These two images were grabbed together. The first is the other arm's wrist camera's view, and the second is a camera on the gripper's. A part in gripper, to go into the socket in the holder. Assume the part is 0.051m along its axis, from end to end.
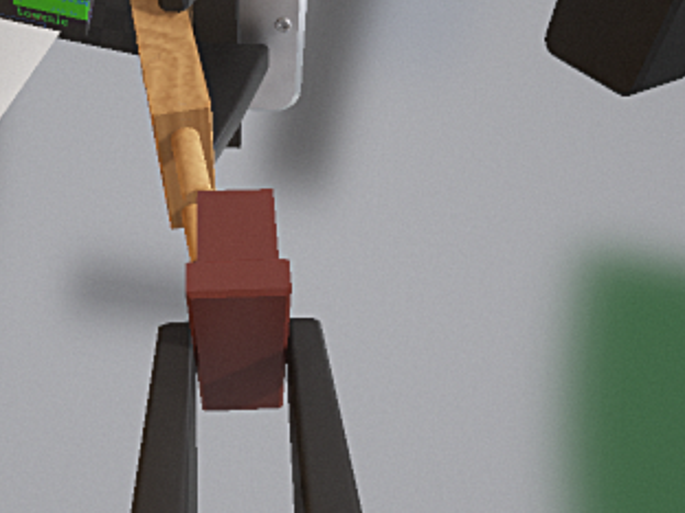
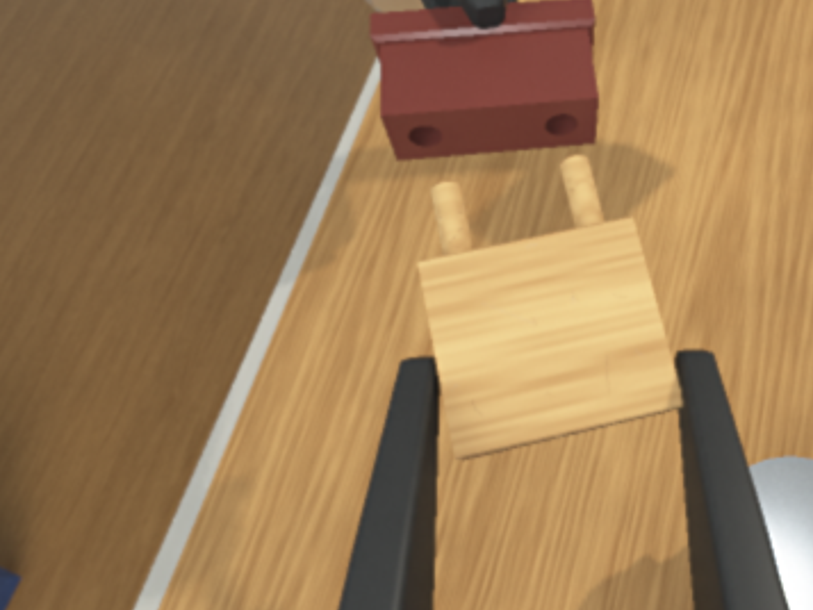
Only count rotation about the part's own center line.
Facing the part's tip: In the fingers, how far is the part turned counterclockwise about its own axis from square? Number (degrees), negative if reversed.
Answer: 2

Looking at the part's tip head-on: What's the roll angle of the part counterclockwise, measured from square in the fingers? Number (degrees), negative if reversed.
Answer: 2
